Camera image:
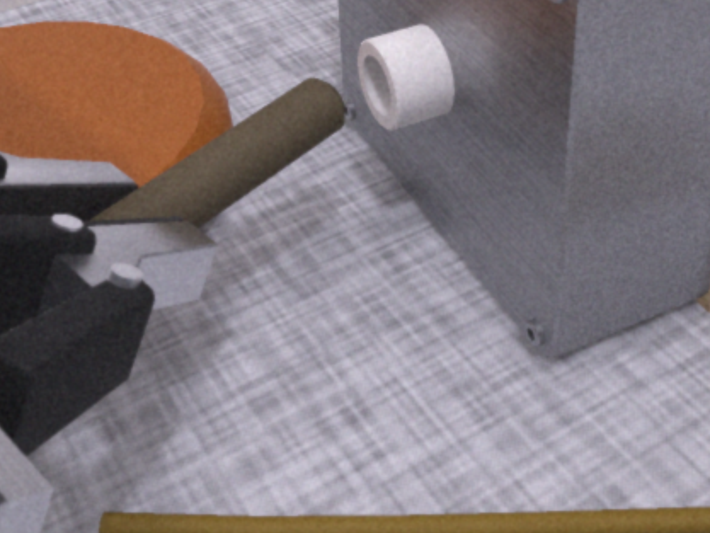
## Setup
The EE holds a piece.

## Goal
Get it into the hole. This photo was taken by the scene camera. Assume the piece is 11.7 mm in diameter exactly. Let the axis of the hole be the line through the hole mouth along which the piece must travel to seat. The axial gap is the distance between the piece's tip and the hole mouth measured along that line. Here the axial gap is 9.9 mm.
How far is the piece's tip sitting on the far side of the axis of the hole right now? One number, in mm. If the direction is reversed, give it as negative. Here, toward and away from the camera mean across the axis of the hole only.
0
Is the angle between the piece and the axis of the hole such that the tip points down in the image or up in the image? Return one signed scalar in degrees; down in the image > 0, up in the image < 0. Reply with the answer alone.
-15.2
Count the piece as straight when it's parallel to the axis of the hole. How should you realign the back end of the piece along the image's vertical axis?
Tilt it up
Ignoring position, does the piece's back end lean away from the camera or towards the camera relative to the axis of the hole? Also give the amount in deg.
12.9° towards
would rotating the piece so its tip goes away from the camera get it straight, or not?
no
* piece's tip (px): (331, 98)
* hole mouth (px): (376, 85)
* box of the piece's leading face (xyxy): [317, 81, 344, 116]
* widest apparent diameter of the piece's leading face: 40 px
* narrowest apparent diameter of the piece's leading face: 20 px
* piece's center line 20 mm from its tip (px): (252, 151)
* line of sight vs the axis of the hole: 69.5°
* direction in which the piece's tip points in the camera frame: [0.70, -0.47, 0.53]
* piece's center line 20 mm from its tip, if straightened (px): (233, 127)
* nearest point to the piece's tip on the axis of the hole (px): (330, 98)
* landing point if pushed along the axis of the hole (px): (377, 85)
